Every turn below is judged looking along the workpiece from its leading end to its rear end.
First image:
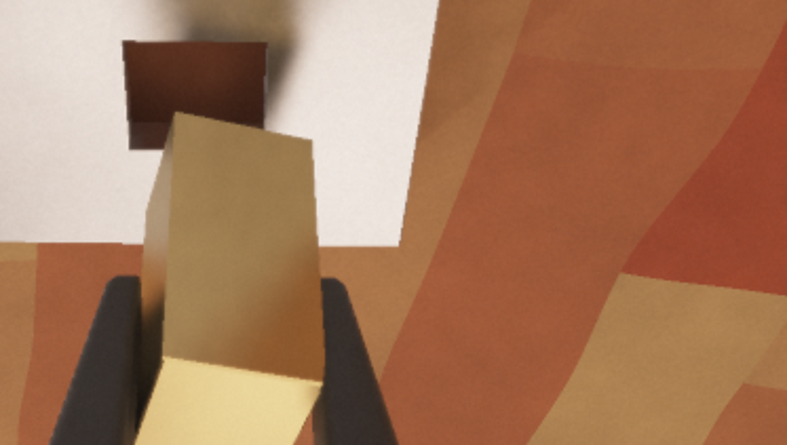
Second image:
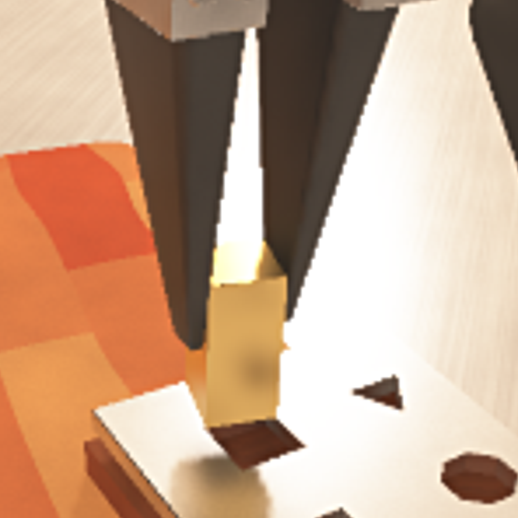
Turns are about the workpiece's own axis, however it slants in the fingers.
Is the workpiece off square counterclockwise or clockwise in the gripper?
Counterclockwise

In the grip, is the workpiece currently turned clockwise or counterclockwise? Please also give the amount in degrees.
Counterclockwise, 14°
